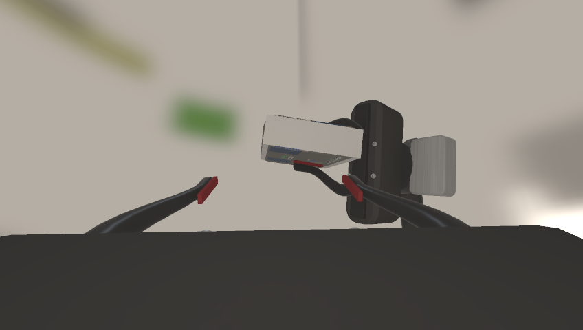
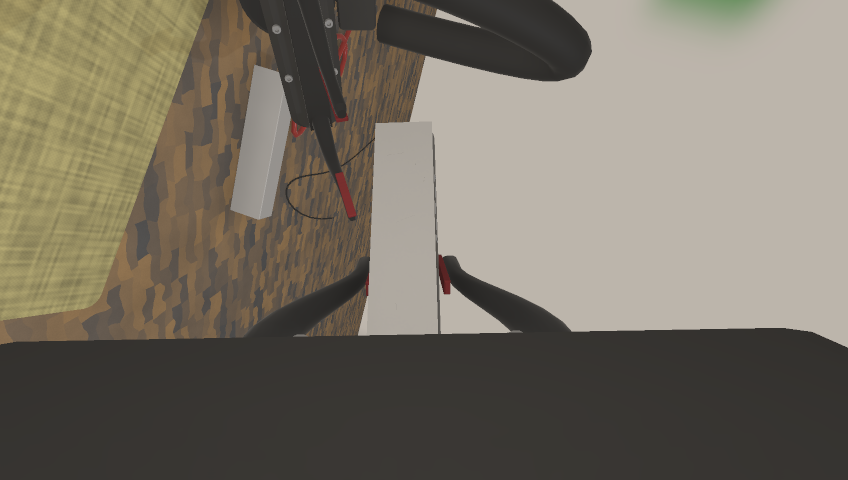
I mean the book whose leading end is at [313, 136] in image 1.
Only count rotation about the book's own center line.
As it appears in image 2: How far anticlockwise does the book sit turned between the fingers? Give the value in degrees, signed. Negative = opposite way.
3.3
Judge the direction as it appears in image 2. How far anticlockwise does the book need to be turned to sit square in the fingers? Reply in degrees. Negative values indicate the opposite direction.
-3.3
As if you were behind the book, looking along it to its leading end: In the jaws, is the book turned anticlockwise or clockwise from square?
Anticlockwise
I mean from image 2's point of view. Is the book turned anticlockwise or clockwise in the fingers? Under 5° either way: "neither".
neither
